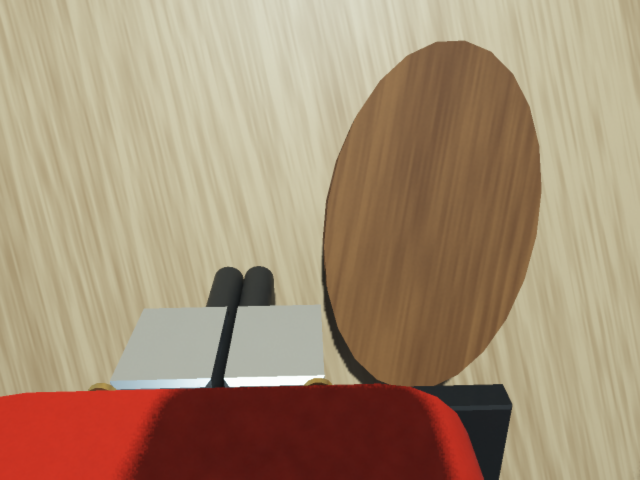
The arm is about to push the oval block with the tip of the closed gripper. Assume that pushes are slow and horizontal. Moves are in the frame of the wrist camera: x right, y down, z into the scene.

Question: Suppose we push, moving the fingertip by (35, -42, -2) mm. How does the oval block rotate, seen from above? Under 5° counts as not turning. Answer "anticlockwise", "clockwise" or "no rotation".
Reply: clockwise
